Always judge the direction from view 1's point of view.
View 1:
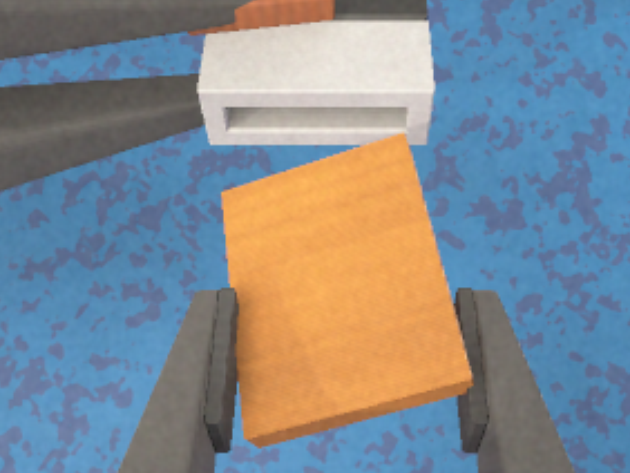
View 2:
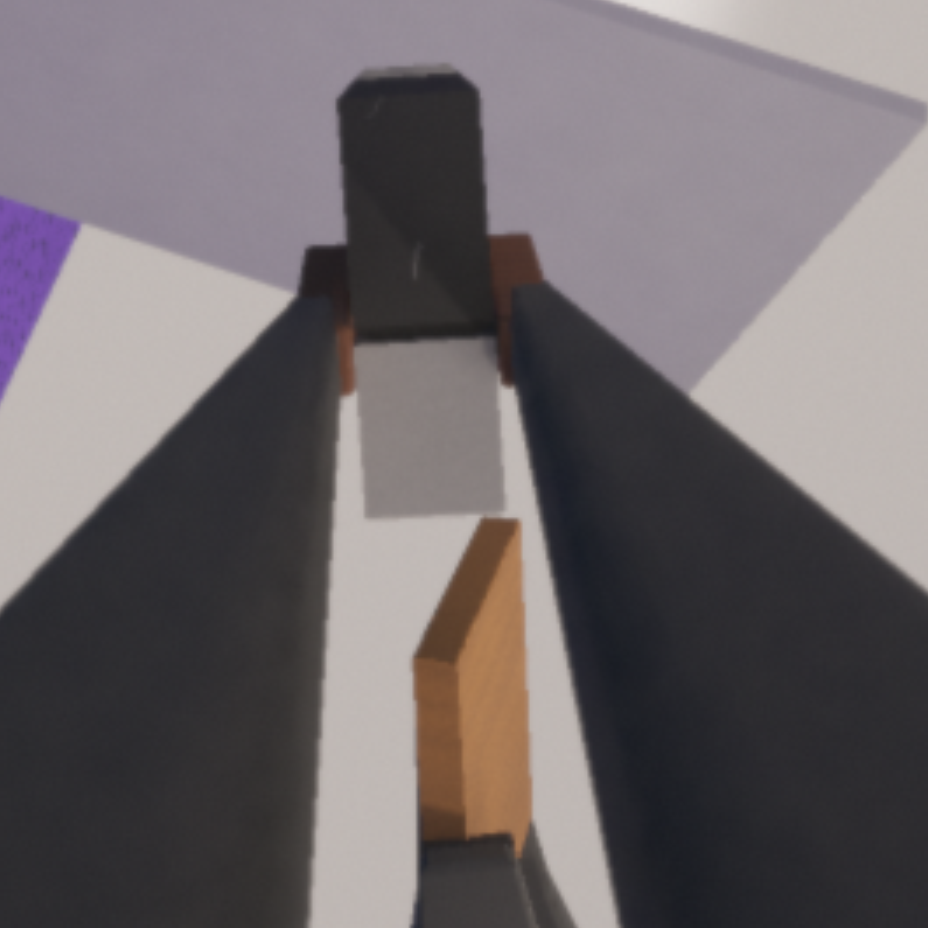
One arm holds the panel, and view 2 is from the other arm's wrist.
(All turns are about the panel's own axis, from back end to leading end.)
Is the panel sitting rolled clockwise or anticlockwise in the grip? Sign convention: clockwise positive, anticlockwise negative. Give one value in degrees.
-17.0

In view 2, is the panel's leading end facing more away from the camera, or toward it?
toward
